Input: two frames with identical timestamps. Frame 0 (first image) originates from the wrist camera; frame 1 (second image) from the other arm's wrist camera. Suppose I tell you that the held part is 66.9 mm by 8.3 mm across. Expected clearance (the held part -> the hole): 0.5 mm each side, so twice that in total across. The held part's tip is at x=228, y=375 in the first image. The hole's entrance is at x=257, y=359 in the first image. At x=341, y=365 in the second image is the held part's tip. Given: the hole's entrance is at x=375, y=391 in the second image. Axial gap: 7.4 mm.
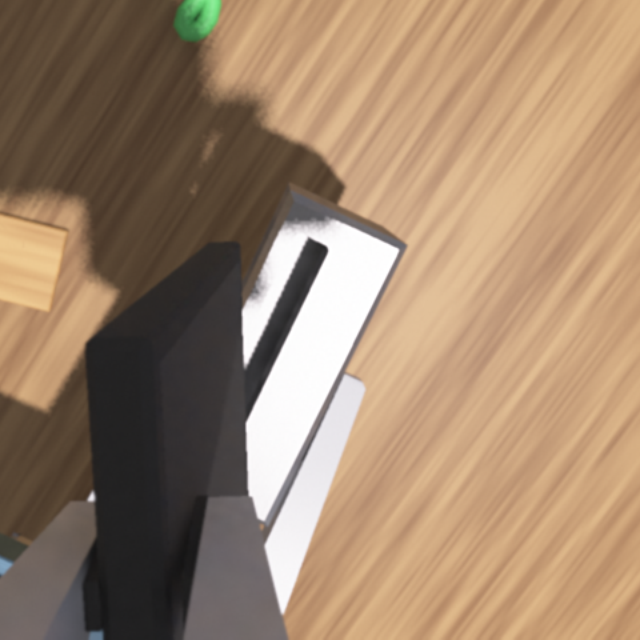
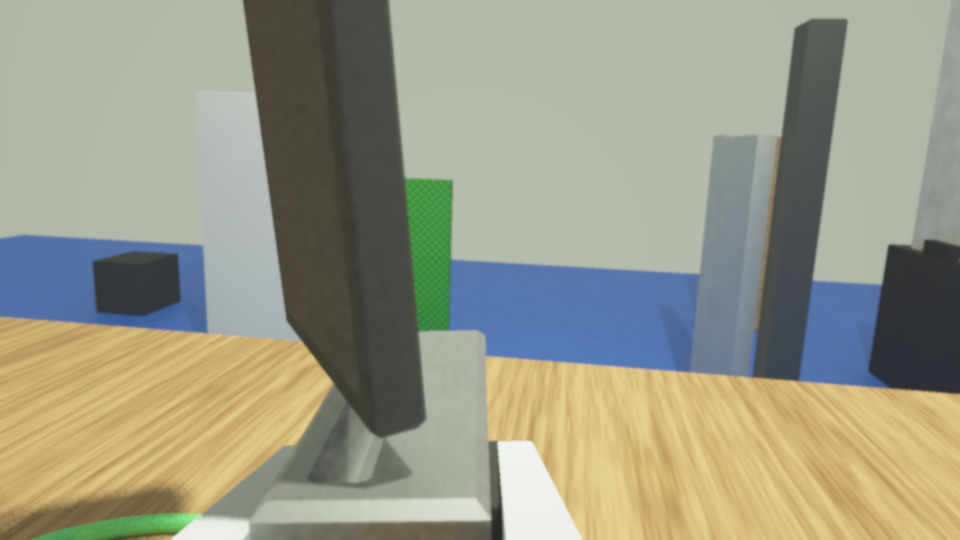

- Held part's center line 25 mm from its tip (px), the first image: x=215, y=406
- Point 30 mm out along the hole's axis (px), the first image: x=252, y=392
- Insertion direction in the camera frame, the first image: [0.04, -0.15, 0.99]
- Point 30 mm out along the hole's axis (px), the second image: x=366, y=240
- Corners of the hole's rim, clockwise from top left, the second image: x=378, y=339, x=415, y=338, x=369, y=482, x=304, y=483
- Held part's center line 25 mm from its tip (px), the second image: x=325, y=233
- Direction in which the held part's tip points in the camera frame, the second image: [0.07, 0.97, 0.22]
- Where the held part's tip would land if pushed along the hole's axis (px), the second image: x=343, y=402
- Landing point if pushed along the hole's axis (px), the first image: x=230, y=368
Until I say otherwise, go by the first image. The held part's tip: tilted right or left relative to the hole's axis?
Right
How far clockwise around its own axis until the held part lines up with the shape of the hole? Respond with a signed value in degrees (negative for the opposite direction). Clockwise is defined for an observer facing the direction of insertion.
27
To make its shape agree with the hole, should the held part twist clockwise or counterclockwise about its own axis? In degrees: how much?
27° clockwise
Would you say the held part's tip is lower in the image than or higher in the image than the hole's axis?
Lower
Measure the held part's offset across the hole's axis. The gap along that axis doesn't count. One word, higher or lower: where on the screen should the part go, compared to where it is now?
higher
